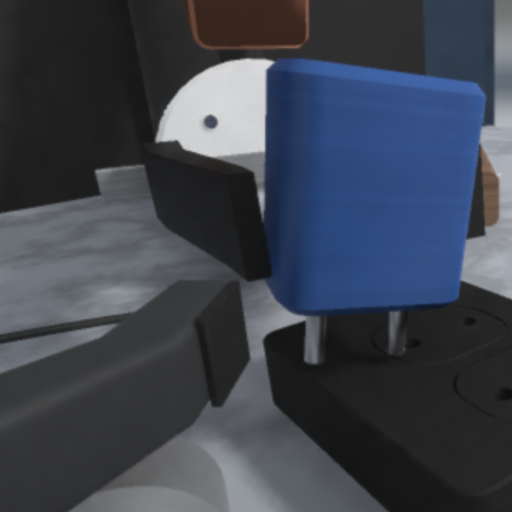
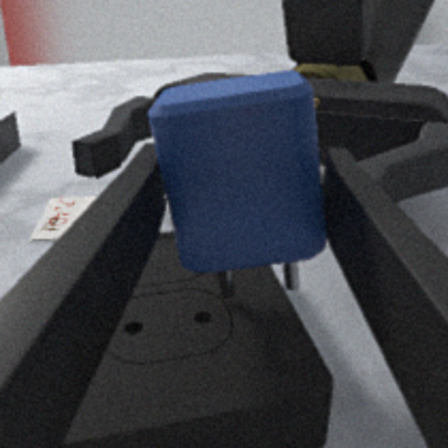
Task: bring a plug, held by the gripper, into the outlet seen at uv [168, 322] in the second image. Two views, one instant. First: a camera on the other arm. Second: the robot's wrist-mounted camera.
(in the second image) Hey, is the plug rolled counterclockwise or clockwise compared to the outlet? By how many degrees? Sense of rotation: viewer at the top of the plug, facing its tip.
clockwise, 14°
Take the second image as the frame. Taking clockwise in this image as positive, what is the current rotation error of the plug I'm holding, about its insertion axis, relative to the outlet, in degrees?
+14°
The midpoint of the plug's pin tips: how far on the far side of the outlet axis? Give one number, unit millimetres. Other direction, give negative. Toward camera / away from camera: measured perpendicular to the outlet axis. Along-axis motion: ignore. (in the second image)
8.4
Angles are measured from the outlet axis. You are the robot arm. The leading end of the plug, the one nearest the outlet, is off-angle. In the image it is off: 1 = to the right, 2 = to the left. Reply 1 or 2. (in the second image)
1
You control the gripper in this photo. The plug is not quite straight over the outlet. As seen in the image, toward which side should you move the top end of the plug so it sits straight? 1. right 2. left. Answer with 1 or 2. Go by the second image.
1
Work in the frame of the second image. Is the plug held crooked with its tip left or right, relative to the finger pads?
right
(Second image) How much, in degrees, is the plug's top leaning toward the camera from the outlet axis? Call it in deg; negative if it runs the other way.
-2
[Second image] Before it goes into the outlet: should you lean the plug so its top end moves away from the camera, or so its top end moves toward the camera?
toward
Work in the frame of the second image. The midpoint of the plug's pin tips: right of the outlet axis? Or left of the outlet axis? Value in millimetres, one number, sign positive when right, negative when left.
25.9
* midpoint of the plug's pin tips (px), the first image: (355, 357)
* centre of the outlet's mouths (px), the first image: (439, 331)
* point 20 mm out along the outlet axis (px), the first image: (436, 258)
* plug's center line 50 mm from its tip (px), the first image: (373, 128)
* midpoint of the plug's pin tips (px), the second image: (260, 291)
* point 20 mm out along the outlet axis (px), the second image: (165, 260)
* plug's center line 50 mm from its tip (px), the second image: (235, 127)
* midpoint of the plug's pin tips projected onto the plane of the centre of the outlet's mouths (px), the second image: (259, 301)
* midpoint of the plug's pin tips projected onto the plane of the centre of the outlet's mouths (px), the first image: (357, 372)
